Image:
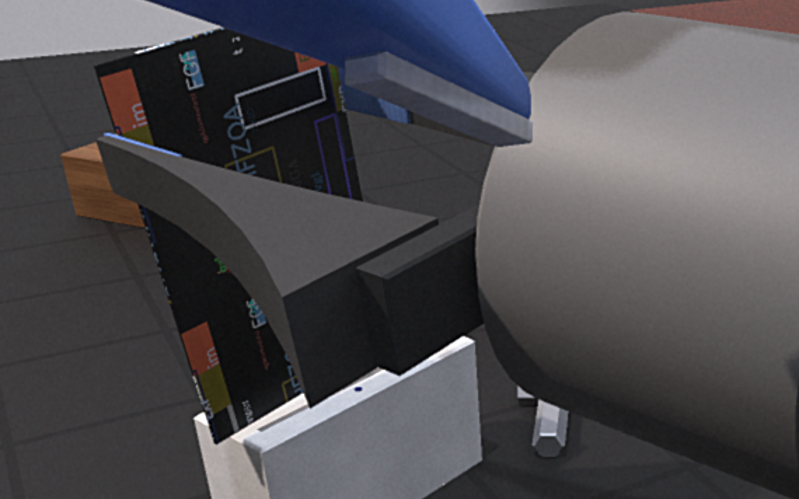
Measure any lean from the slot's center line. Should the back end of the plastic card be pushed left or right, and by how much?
Right, 4.1°

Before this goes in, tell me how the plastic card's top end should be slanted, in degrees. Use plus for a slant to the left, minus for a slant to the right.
-4.1°

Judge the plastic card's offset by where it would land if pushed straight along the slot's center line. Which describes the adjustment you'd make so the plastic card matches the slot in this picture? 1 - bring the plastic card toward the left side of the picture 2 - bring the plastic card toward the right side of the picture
2

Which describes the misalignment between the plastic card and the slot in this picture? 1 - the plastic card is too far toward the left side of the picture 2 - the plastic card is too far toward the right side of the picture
1

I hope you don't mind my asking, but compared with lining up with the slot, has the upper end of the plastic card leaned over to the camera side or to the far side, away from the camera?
Camera side

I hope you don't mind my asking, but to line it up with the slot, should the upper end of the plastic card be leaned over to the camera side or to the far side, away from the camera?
Far side

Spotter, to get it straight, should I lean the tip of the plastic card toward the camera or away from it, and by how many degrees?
Toward the camera, 2.7°

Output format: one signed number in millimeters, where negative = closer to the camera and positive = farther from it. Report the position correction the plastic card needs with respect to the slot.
6.5

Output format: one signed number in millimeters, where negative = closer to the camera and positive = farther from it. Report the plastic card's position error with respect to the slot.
-6.5
